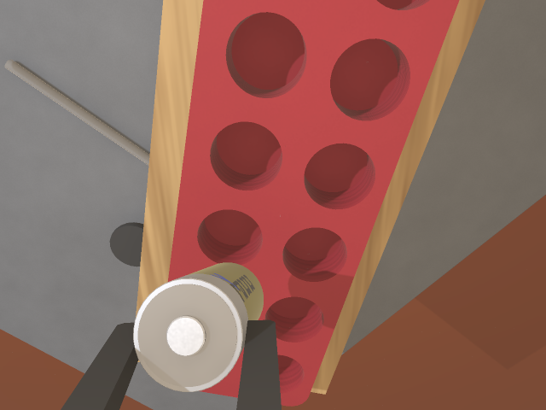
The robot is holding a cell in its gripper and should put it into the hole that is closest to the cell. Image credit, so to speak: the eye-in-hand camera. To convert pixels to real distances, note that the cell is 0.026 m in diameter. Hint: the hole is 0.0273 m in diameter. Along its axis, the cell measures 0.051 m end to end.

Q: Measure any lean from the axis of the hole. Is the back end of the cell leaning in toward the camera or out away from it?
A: toward

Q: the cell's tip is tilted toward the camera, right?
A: no

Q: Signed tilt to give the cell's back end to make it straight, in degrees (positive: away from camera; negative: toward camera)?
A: +29°

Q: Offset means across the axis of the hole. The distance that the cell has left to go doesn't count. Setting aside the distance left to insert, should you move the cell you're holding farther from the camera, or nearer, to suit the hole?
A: Nearer

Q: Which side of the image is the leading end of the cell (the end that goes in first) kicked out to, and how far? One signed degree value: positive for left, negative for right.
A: -9°

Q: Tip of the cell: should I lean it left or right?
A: Left.

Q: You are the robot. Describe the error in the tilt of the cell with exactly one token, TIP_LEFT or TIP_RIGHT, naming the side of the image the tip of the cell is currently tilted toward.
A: TIP_RIGHT

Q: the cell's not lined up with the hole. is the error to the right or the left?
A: to the right

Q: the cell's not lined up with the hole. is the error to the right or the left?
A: to the right

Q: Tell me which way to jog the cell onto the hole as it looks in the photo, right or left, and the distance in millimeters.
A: Left, 3.9 millimeters
